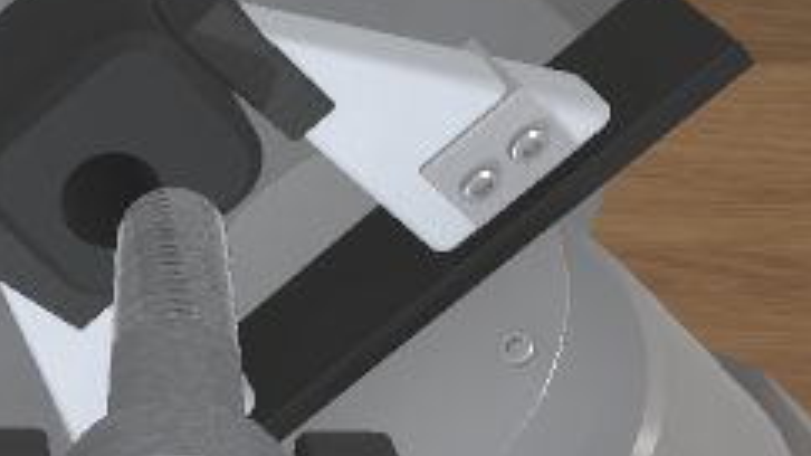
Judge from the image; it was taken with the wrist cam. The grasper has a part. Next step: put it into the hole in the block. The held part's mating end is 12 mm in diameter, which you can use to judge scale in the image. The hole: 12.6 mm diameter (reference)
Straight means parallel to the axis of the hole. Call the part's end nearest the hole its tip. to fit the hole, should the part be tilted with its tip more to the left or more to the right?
left

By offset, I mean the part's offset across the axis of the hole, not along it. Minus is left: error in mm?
5 mm

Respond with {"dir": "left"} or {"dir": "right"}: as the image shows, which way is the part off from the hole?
{"dir": "right"}

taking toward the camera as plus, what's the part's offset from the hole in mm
+1 mm

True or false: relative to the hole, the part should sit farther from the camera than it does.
True
